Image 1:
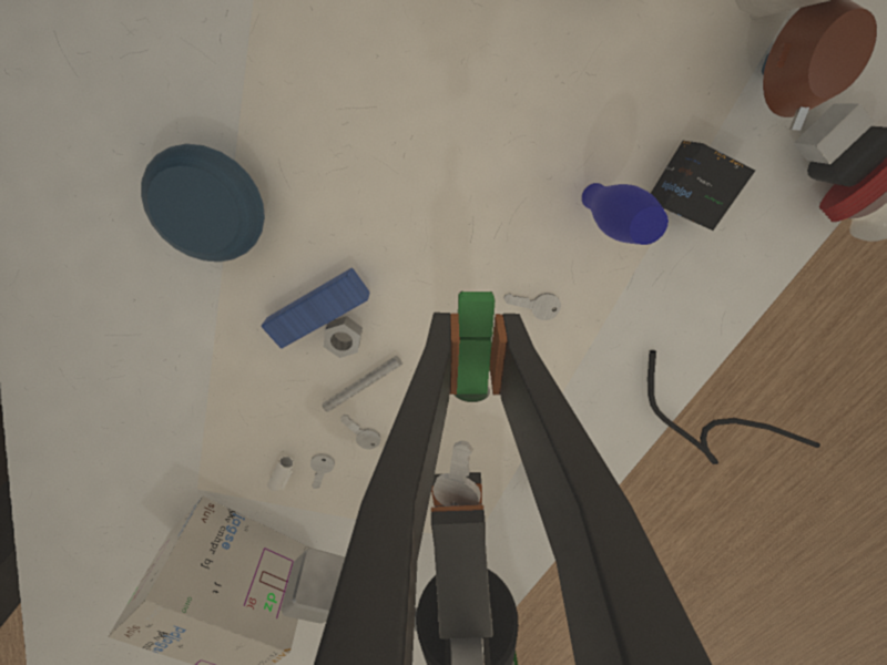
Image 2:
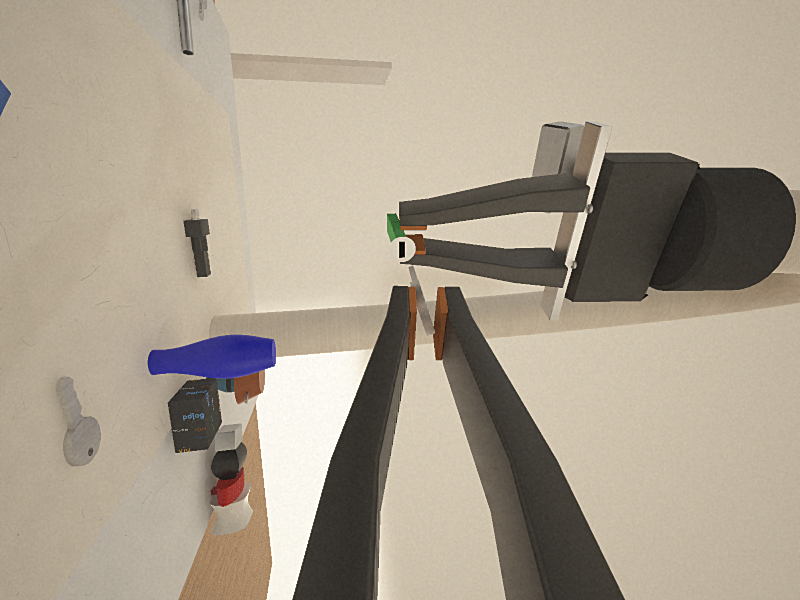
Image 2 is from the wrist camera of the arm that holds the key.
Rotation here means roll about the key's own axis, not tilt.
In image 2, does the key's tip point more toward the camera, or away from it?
away

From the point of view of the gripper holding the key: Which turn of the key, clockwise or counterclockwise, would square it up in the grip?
clockwise

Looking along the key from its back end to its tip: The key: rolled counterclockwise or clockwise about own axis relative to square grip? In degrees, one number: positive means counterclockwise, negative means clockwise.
19
